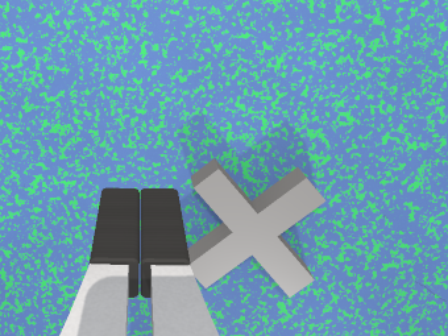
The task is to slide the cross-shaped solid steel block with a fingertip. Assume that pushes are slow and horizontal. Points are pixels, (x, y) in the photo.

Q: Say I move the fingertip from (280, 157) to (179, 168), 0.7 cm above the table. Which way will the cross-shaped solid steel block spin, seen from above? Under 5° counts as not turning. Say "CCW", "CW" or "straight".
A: CCW
